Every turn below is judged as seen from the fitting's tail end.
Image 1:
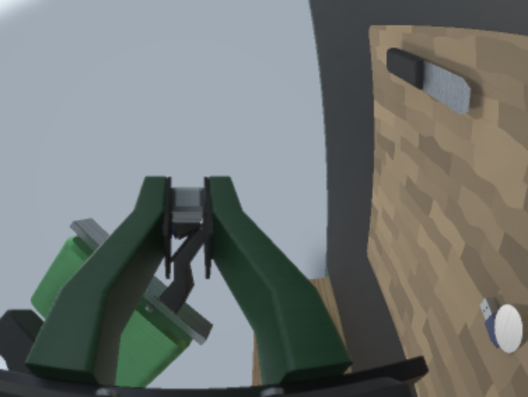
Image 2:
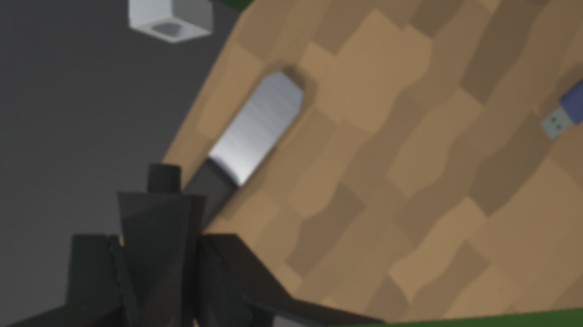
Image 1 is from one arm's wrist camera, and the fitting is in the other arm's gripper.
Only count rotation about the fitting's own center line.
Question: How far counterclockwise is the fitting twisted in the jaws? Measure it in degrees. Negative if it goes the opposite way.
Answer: 25.3
